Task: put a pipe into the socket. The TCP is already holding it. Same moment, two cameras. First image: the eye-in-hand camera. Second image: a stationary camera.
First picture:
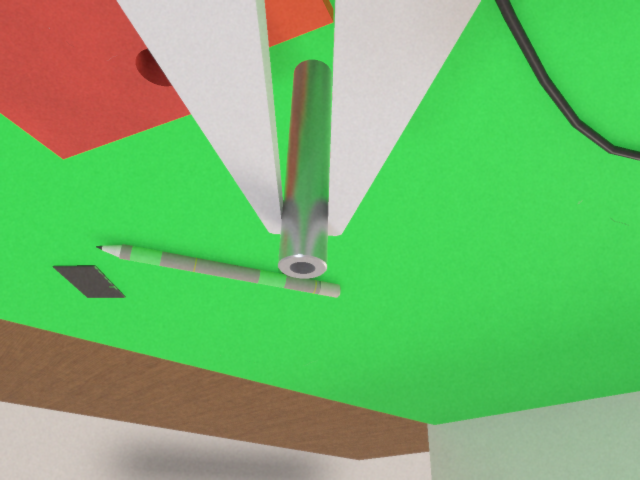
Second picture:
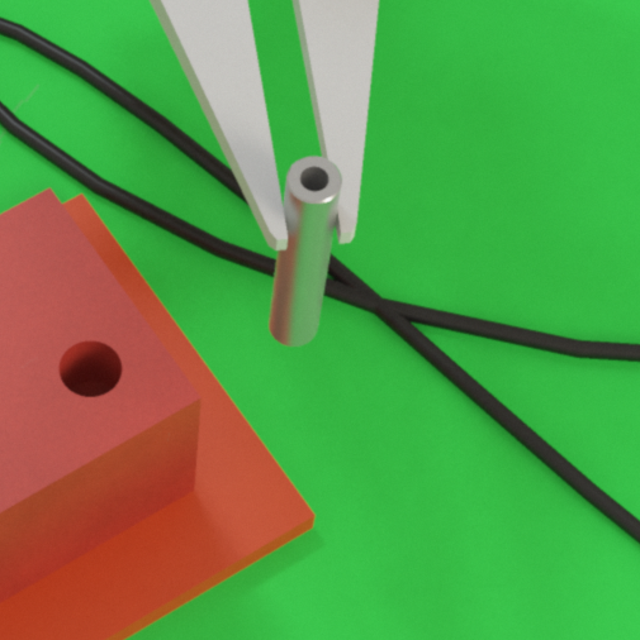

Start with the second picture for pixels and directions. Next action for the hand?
Shift the pipe 36.2 mm to the left and 9.5 mm nearer to the camera. Then push it straight in.
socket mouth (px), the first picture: (160, 68)
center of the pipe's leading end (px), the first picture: (312, 75)
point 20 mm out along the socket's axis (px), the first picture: (142, 129)
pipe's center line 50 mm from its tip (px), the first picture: (302, 263)
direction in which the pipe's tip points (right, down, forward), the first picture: [0.03, -0.86, 0.51]
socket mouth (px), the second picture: (90, 368)
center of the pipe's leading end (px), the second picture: (293, 324)
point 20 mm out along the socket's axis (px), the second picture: (89, 317)
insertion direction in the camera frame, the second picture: [0.00, 0.42, 0.91]
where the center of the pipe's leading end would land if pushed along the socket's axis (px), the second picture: (291, 334)
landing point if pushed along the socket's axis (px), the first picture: (313, 63)
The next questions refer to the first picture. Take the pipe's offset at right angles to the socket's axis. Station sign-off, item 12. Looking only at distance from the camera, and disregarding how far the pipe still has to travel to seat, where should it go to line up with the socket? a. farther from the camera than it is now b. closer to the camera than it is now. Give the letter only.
a
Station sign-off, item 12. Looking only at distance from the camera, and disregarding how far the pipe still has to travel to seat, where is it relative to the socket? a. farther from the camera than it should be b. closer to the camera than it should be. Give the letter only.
b
